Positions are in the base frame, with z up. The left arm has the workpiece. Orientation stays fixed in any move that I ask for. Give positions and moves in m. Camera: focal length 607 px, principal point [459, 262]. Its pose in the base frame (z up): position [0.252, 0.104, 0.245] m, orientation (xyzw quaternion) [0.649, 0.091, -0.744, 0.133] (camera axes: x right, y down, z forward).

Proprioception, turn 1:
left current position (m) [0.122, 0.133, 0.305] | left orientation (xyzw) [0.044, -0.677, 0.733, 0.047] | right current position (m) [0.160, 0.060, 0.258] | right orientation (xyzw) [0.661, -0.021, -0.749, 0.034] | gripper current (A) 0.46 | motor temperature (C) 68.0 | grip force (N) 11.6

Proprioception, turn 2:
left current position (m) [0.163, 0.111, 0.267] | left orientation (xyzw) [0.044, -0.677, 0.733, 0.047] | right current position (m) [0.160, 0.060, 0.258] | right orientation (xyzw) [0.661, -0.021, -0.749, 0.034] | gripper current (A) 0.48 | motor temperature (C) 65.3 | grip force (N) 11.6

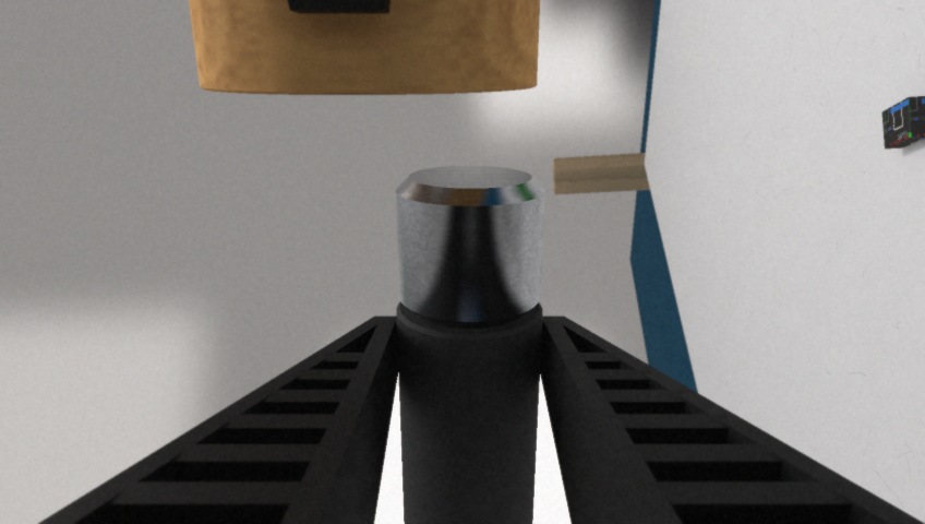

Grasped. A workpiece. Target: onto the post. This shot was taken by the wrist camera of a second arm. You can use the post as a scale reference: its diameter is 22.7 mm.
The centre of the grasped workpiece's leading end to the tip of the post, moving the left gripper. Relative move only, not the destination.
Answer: [-0.002, -0.014, -0.013]
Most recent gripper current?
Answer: 0.48 A
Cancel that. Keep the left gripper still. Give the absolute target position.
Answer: [0.163, 0.111, 0.267]
